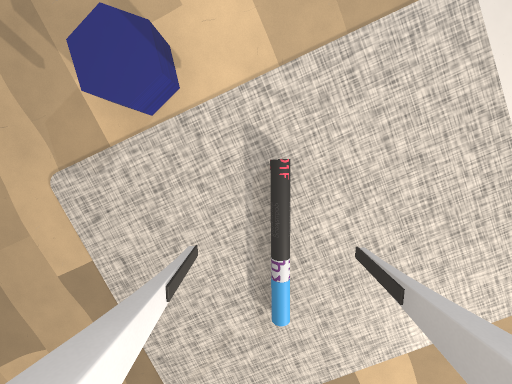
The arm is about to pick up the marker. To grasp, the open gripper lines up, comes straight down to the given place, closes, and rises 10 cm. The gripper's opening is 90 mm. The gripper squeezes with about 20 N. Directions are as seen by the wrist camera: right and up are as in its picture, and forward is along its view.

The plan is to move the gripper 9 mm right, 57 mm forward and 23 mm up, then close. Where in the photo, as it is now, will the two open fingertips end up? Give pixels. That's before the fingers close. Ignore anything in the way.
(226, 204) and (336, 205)

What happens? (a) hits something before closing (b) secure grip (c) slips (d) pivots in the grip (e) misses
b
